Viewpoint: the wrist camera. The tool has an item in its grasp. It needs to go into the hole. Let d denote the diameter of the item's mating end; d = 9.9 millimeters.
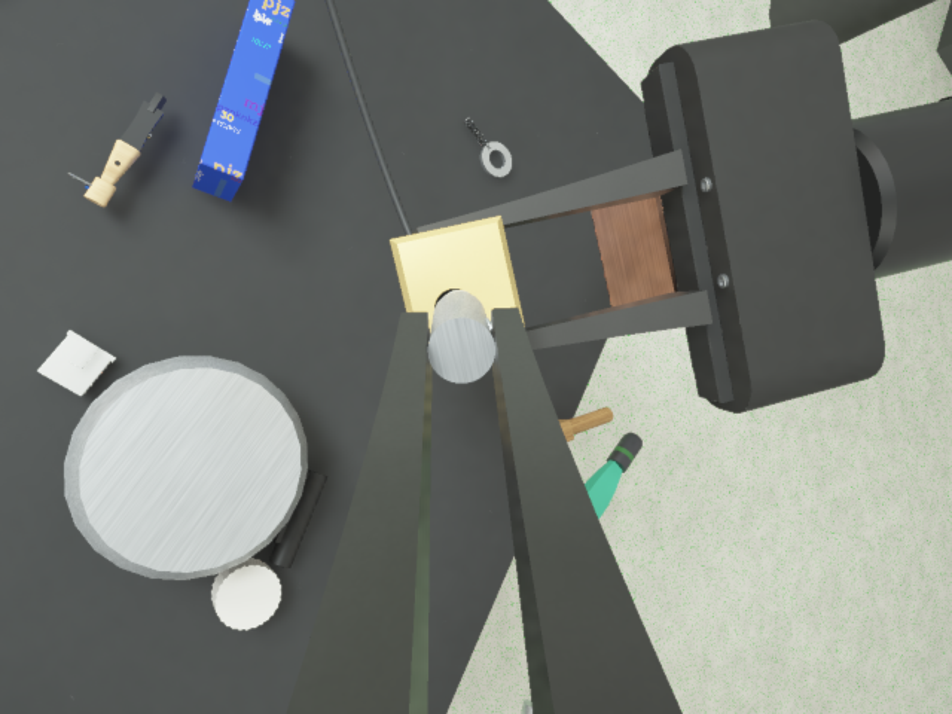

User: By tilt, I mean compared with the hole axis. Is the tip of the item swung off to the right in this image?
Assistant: Yes.
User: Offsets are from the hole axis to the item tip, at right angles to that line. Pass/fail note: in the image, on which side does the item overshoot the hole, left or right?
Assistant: Left
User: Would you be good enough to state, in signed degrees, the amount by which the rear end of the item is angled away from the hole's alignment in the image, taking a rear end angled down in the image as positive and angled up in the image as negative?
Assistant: +10°
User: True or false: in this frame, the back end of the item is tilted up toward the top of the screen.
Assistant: False
